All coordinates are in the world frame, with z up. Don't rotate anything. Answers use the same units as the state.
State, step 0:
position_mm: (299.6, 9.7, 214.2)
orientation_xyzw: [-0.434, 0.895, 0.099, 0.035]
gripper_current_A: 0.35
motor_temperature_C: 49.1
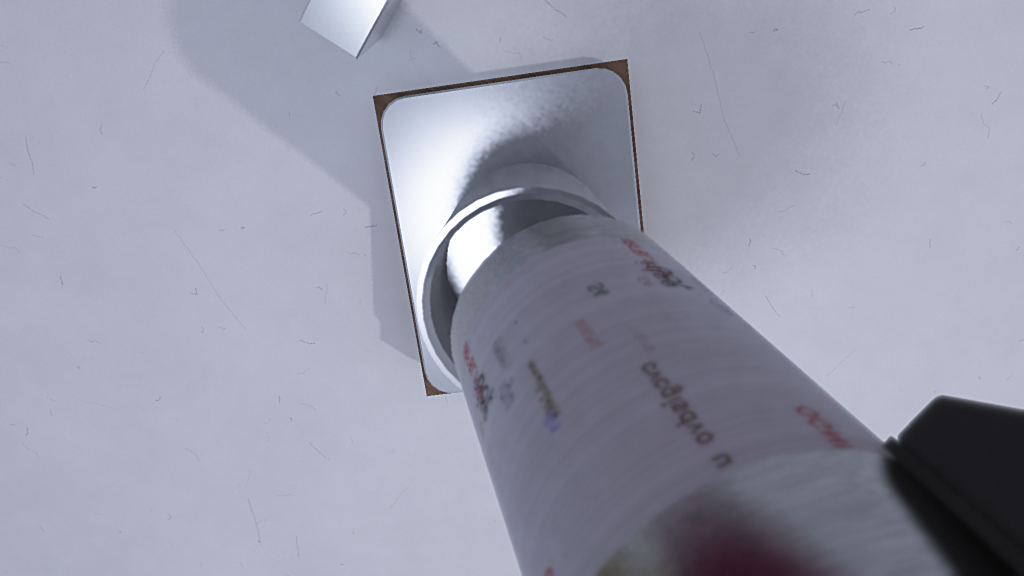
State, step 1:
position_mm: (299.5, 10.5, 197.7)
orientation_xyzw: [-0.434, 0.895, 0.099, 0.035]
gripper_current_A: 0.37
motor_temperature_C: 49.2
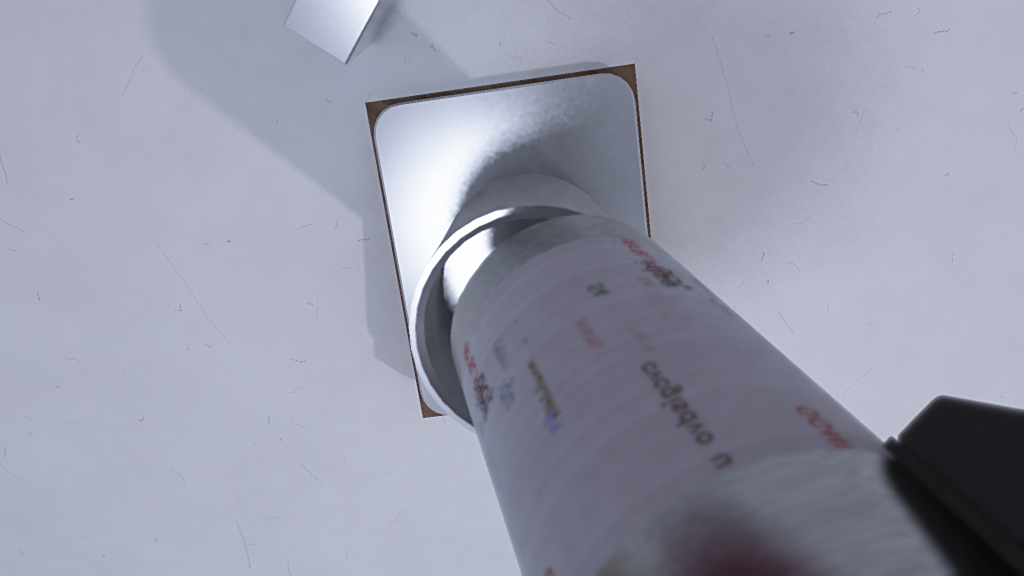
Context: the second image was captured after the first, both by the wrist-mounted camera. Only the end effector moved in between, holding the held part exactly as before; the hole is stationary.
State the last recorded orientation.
[-0.434, 0.895, 0.099, 0.035]
